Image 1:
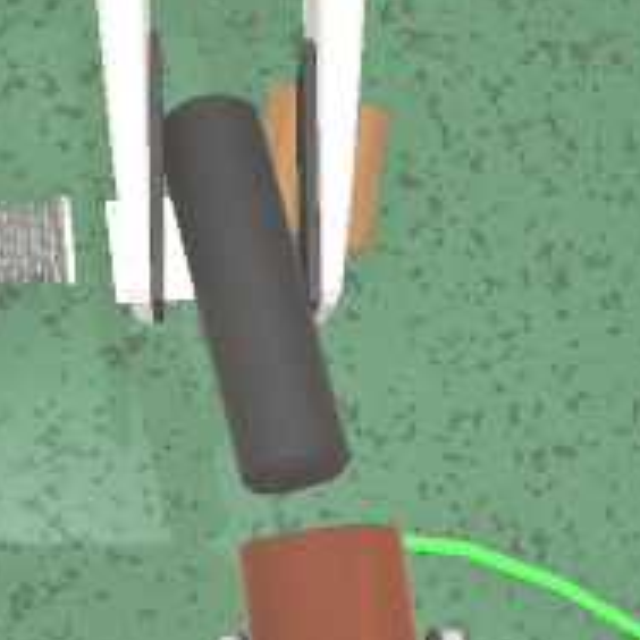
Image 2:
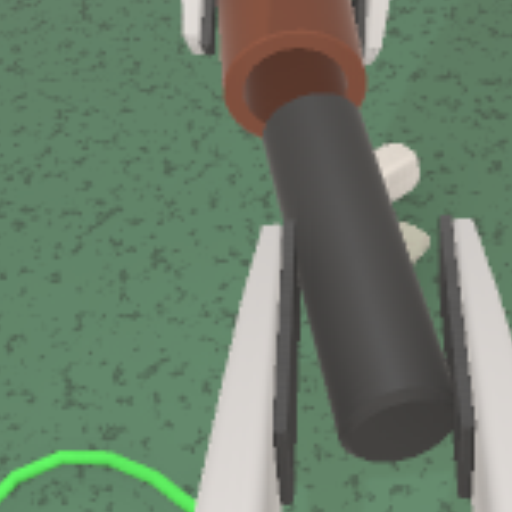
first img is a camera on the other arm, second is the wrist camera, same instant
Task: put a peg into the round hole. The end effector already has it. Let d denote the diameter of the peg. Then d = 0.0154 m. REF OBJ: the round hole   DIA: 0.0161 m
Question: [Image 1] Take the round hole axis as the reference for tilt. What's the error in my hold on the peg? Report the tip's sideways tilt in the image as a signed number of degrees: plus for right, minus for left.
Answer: 7°
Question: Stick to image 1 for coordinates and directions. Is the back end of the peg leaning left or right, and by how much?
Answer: Left, 7°
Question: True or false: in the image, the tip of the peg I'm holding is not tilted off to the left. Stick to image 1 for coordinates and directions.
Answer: True
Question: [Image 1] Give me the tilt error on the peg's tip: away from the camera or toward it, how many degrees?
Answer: Toward the camera, 4°
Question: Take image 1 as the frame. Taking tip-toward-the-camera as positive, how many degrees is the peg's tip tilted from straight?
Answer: 4 degrees
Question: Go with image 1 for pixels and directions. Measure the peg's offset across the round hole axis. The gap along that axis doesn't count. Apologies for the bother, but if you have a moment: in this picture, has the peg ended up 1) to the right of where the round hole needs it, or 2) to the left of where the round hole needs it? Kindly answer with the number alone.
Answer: 2
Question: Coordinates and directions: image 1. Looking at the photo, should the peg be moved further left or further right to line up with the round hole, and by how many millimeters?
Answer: Further right, 1.7 mm
